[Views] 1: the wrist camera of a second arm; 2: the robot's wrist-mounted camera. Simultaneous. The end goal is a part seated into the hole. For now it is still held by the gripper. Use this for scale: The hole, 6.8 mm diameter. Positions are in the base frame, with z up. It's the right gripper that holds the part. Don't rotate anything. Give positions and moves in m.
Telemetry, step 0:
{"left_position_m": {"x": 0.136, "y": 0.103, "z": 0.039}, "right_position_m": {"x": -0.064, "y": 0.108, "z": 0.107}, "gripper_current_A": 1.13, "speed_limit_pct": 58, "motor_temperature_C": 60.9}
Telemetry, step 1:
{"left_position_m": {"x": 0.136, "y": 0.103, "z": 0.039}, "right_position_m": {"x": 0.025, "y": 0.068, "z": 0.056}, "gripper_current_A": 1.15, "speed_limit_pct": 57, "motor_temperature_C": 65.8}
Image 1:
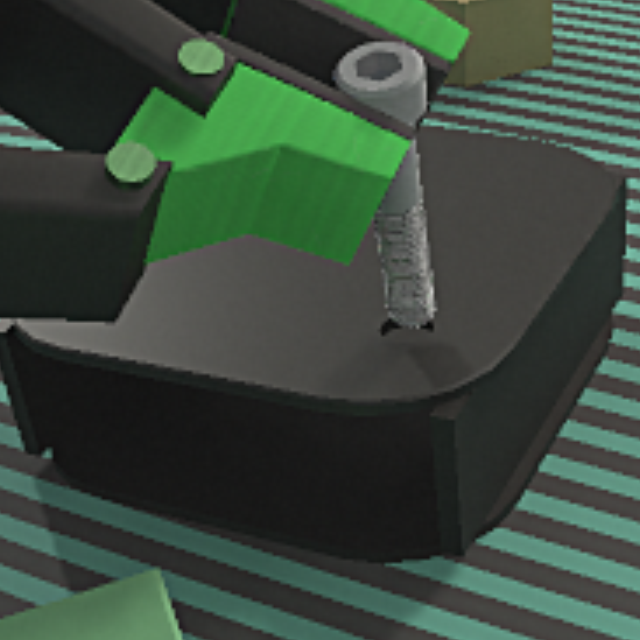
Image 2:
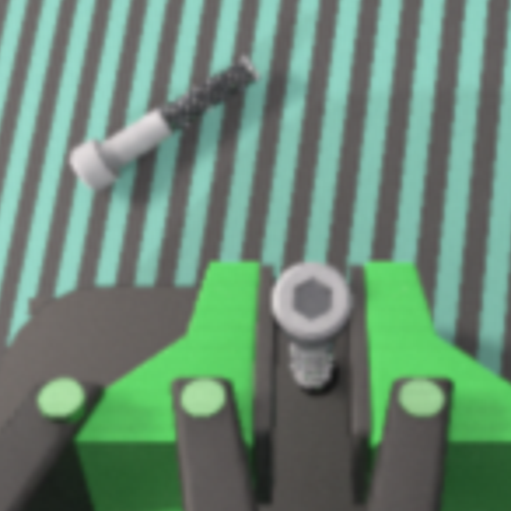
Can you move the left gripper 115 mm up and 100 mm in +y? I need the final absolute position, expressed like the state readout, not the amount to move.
{"x": 0.136, "y": 0.203, "z": 0.154}
